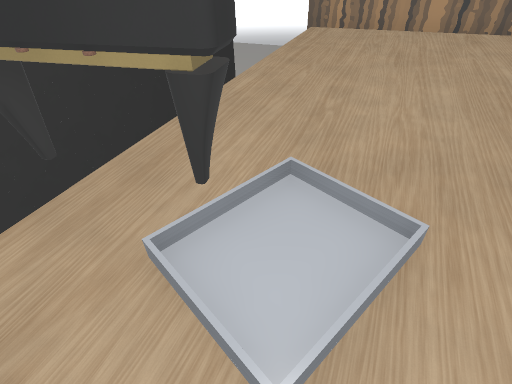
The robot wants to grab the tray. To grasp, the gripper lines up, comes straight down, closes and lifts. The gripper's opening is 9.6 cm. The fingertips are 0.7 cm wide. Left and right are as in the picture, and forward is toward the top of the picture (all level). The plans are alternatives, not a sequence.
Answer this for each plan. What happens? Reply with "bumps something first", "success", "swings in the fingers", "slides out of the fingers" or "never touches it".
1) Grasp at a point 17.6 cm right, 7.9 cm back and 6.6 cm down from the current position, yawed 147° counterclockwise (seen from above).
bumps something first
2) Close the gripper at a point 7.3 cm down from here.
success
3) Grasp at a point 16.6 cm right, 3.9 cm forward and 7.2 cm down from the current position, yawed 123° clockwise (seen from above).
success
